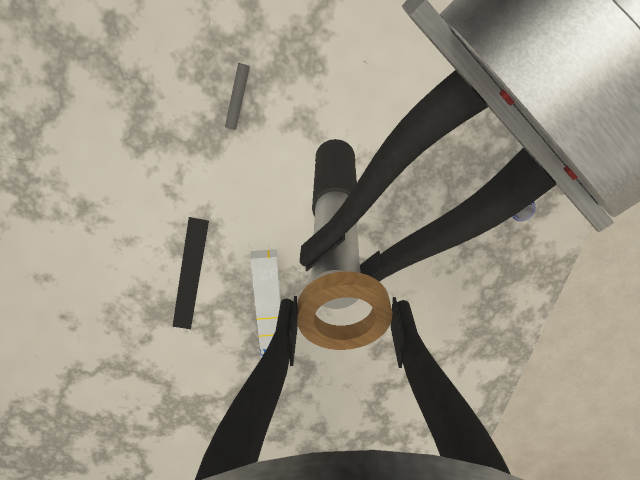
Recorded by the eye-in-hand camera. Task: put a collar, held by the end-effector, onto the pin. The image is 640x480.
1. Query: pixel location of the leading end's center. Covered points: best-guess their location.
(343, 305)
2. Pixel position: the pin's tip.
(335, 290)
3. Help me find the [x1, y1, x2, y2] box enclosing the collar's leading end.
[297, 270, 388, 335]
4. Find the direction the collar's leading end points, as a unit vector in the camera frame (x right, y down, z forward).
[-0.04, -0.62, 0.79]
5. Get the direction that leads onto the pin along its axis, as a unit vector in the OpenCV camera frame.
[0.03, -0.57, 0.82]
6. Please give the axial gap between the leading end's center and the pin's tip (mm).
14.5
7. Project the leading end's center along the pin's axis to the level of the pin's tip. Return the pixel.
(342, 278)
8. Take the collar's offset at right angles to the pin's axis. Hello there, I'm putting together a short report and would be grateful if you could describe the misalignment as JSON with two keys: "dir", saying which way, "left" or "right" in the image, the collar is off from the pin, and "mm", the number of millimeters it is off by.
{"dir": "right", "mm": 2.6}
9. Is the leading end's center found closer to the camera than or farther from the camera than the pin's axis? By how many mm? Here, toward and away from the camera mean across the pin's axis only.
5.8 mm closer
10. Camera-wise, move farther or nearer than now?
Farther
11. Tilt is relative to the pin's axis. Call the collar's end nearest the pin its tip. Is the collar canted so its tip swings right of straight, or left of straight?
Left
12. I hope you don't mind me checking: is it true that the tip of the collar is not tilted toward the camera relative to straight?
No
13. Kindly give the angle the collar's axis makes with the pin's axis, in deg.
5
